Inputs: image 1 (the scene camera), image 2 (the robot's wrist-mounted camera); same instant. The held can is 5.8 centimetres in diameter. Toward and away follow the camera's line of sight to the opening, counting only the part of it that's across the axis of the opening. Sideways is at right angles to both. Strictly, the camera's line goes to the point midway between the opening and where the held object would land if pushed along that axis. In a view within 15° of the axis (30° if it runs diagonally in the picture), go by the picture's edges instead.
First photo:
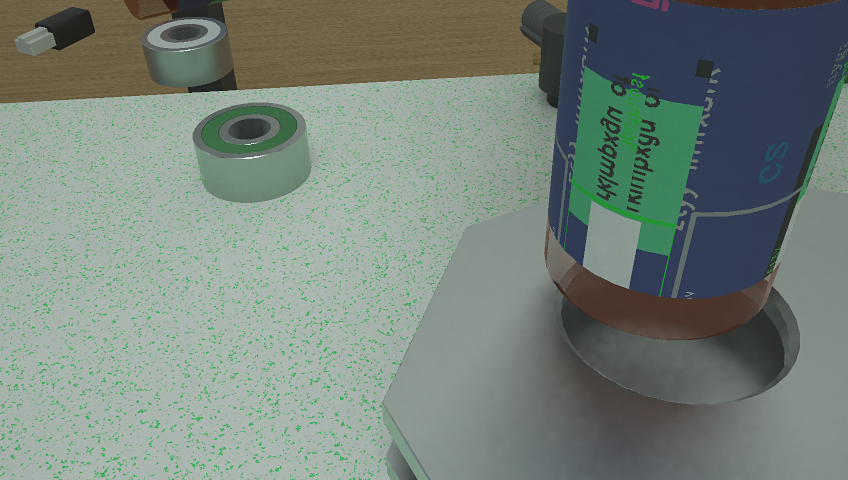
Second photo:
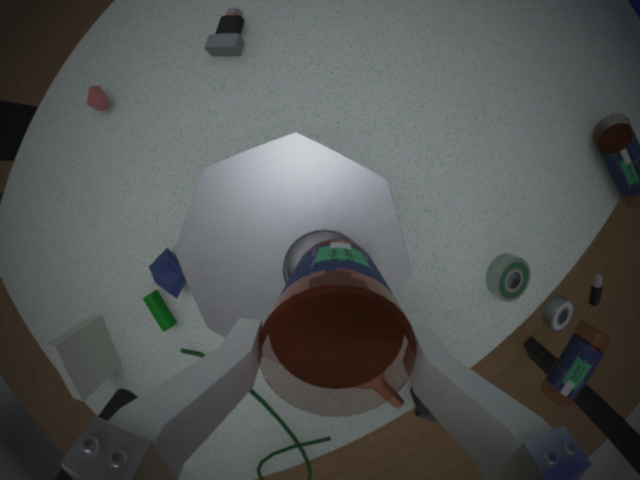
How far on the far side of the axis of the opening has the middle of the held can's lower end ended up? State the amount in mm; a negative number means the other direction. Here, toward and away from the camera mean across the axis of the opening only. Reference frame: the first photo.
4
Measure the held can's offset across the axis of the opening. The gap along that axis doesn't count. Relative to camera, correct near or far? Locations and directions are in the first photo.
Near
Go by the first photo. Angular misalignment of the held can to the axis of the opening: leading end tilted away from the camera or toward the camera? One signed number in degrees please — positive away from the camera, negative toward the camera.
3
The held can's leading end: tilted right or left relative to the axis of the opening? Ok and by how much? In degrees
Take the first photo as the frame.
left, 1 deg
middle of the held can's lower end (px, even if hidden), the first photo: [654, 263]
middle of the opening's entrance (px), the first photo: [673, 313]
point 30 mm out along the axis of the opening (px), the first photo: [694, 223]
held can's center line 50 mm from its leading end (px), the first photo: [689, 98]
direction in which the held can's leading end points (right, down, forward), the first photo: [0.03, 0.76, 0.65]
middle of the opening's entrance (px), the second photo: [324, 271]
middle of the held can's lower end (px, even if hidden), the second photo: [336, 279]
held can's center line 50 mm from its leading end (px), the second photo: [336, 305]
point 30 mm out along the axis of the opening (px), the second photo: [323, 285]
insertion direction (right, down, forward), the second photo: [0.03, -0.19, 0.98]
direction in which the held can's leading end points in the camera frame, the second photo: [0.06, -0.15, 0.99]
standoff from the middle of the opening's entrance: 12 mm
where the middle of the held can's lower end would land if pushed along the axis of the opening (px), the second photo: [335, 274]
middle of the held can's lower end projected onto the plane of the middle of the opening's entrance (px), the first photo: [647, 297]
